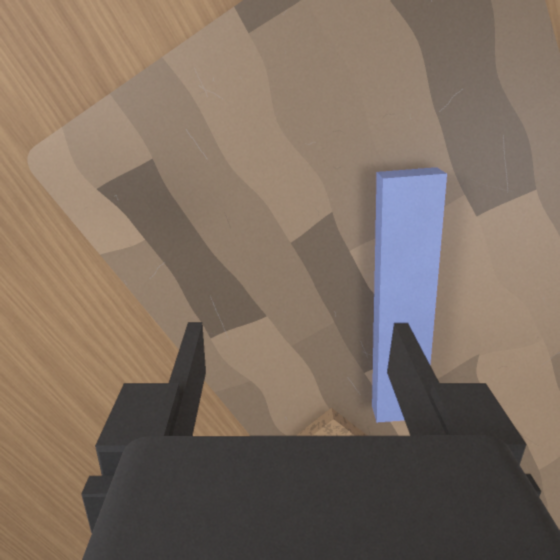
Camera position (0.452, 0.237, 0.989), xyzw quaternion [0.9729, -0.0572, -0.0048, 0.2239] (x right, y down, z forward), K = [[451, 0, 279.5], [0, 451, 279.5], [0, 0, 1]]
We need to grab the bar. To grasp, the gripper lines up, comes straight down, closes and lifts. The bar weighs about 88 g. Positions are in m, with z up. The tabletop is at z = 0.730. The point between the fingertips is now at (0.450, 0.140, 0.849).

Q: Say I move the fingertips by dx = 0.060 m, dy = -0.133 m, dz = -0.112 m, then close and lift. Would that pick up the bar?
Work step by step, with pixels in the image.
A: Open fingertips: (342, 403) and (437, 403)
Their height above the table: 0.007 m
Way in: clear.
The fingers overlap it by 0.009 m from their tips.
Width at the pads: 0.035 m
Once gripped, the pads press on it head-on.
Weight: about 88 g
Center of mass: (403, 308), 0.080 m horizontally from the middle of where it's gripped
The pads can hold that.
Answer: Yes.

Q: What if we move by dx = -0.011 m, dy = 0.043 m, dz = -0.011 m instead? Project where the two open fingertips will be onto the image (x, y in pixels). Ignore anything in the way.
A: (155, 229) and (350, 230)

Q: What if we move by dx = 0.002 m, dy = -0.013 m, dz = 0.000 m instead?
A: (216, 375) and (395, 375)

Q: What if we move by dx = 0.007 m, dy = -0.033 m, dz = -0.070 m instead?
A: (245, 322) and (372, 322)

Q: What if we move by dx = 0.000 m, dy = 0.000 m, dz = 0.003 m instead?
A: (203, 352) and (391, 352)

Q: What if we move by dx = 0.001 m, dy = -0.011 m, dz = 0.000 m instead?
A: (212, 371) and (391, 371)

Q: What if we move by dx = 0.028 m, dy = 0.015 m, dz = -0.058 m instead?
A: (273, 243) and (418, 244)

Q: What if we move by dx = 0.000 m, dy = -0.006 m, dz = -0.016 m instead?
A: (212, 335) and (380, 336)

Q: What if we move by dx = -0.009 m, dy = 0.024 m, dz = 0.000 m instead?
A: (166, 292) and (363, 293)
